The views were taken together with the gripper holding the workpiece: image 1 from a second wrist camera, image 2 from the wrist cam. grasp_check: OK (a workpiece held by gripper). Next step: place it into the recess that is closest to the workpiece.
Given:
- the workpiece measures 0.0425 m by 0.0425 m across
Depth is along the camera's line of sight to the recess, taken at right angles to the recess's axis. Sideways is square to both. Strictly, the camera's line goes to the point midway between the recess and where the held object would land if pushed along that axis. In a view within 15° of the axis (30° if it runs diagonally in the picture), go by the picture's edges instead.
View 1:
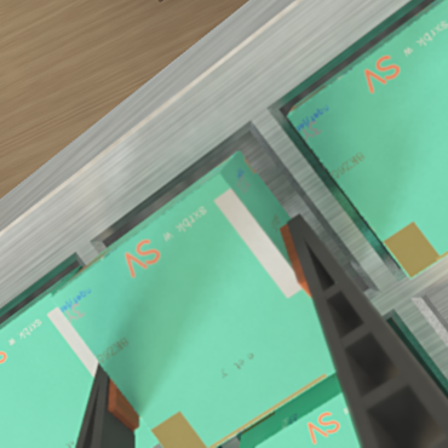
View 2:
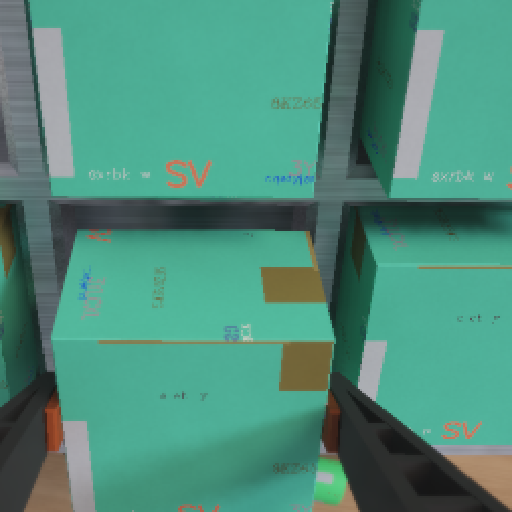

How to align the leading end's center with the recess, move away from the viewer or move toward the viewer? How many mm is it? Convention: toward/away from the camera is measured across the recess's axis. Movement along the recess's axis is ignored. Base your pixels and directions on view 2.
0.0 mm
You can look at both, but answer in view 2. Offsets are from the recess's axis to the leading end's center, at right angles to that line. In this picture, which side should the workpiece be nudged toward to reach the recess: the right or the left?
It should be nudged toward the left.
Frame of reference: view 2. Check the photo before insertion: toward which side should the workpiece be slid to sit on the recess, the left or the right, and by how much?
The left, 1.9 mm
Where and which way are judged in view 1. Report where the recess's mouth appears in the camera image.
(230, 266)
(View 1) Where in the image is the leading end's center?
(222, 275)
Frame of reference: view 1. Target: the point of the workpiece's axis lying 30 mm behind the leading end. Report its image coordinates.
(202, 317)
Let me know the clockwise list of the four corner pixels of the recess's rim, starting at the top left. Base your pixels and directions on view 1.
(99, 243), (249, 131), (370, 290), (212, 393)
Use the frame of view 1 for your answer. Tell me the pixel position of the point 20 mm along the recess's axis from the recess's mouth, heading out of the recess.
(219, 291)
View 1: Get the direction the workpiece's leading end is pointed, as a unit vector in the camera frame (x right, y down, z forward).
[0.20, -0.13, 0.97]
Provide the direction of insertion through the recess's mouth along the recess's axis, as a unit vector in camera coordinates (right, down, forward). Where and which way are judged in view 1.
[0.20, -0.13, 0.97]
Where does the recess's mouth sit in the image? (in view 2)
(183, 313)
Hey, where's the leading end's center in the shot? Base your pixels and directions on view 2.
(192, 324)
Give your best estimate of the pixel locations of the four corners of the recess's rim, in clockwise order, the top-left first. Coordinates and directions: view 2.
(58, 209), (307, 210), (288, 400), (79, 400)
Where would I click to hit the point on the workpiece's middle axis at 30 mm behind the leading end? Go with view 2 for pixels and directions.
(192, 425)
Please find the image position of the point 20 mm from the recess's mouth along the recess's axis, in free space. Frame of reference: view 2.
(182, 374)
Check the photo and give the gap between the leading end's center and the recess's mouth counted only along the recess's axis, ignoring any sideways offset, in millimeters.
3.9 mm
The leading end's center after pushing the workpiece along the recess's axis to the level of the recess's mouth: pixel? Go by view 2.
(193, 313)
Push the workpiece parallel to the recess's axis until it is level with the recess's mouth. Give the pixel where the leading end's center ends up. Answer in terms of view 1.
(224, 270)
